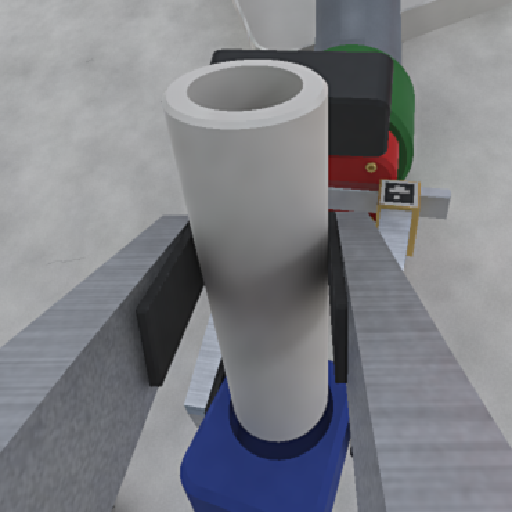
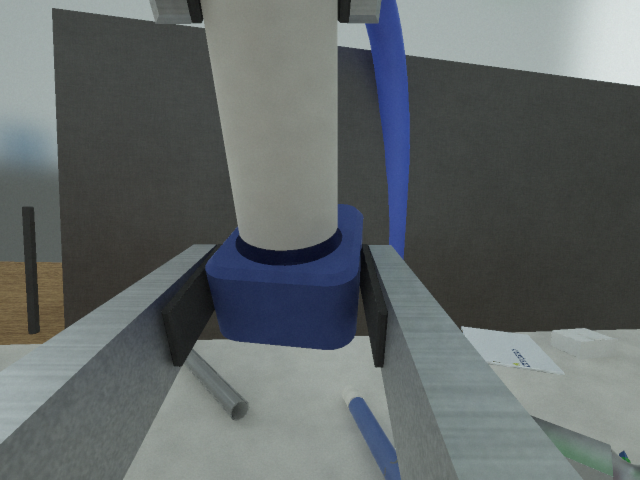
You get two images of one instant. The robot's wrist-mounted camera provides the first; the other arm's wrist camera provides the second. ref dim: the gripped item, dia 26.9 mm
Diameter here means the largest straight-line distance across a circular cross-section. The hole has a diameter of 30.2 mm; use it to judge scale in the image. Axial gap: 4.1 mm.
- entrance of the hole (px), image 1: [281, 404]
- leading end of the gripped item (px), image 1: [280, 393]
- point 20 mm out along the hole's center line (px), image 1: [276, 364]
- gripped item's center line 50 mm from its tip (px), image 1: [266, 268]
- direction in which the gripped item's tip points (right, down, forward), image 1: [0.02, 0.80, 0.59]
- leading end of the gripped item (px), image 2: [288, 225]
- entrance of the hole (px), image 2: [289, 236]
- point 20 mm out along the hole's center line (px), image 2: [283, 167]
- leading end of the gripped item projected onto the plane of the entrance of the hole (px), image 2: [289, 238]
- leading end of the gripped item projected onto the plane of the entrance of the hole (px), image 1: [281, 400]

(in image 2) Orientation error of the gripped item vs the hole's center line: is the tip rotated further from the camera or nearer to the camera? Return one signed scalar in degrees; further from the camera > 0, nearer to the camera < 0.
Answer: 0.0

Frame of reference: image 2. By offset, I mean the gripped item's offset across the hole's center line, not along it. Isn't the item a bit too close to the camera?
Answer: Yes

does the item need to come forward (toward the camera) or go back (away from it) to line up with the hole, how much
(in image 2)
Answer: back, 1 mm

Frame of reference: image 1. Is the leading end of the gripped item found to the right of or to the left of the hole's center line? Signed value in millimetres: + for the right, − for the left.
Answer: 0
